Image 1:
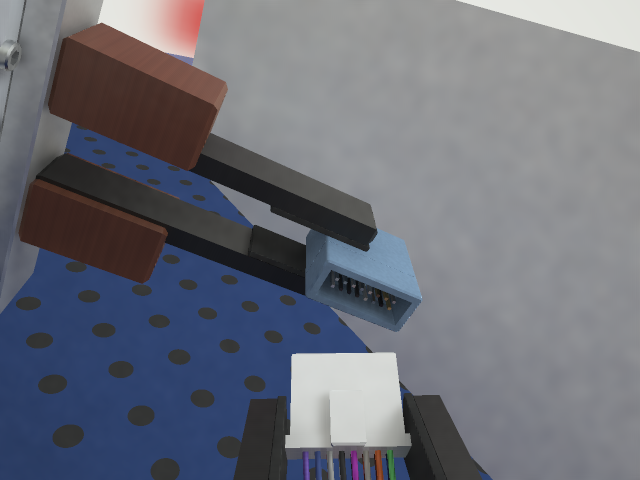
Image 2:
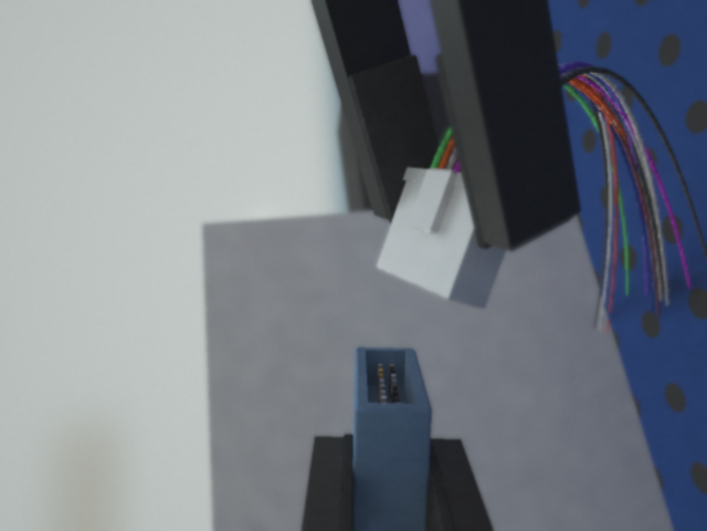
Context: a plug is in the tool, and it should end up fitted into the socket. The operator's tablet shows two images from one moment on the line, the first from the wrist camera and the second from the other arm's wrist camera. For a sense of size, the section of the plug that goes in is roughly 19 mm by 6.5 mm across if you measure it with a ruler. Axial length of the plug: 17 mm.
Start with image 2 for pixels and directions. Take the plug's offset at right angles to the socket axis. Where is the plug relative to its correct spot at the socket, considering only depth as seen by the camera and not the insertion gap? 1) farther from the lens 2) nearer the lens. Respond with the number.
2
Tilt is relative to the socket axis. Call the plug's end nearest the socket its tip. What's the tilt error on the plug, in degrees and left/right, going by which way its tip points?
17.3° left
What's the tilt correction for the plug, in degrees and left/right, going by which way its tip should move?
17.3° right
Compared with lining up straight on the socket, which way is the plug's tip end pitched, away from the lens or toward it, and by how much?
Toward the lens, 11.6°
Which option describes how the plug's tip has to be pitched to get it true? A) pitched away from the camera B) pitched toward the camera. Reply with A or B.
A
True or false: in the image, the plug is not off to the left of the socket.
True
